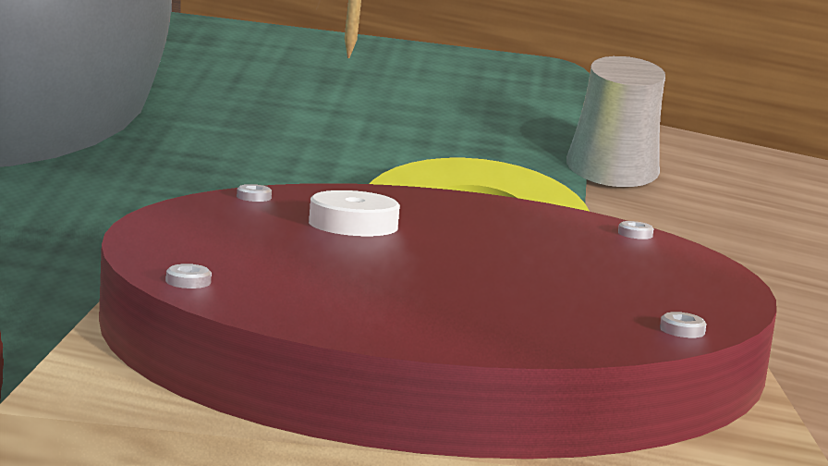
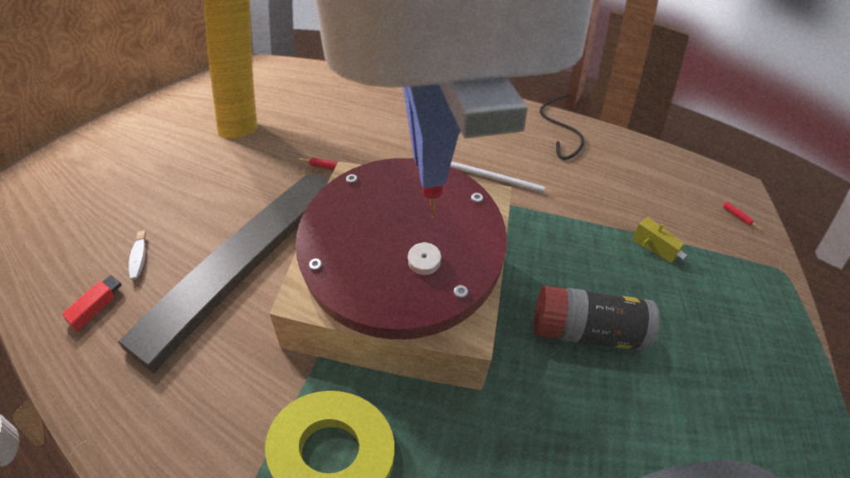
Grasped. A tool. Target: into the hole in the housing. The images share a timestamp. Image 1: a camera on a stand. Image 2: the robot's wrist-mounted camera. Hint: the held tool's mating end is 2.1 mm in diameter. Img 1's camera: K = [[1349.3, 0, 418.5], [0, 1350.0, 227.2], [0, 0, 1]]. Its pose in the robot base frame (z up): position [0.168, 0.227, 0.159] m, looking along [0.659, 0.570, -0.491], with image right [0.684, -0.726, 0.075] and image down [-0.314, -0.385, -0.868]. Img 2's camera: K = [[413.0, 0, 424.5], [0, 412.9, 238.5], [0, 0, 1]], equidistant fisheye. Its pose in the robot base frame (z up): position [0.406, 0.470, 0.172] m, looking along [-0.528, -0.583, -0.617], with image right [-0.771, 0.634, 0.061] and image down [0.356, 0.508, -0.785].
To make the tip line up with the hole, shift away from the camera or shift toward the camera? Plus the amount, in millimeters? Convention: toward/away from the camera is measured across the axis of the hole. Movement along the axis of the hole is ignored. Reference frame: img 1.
away, 3.0 mm
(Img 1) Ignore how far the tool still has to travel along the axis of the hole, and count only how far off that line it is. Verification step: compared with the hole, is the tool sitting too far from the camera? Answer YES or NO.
NO
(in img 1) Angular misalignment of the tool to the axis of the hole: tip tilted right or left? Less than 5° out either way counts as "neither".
neither
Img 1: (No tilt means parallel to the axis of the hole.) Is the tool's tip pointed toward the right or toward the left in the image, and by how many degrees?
Toward the left, 2°
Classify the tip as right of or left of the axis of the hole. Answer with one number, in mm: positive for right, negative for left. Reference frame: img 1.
-2.9
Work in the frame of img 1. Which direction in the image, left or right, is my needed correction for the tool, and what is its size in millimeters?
Right, 2.9 mm
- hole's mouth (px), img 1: (355, 199)
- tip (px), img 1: (348, 58)
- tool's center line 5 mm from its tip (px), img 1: (351, 27)
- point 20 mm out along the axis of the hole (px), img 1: (365, 80)
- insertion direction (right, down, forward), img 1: [-0.09, 0.97, 0.23]
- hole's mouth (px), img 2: (424, 255)
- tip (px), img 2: (432, 217)
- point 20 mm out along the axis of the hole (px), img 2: (424, 228)
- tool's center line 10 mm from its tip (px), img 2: (432, 201)
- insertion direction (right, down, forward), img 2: [-0.01, 0.59, 0.81]
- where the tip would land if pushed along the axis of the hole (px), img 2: (431, 250)
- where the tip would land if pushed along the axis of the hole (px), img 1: (337, 202)
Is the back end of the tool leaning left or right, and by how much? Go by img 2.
Left, 2°
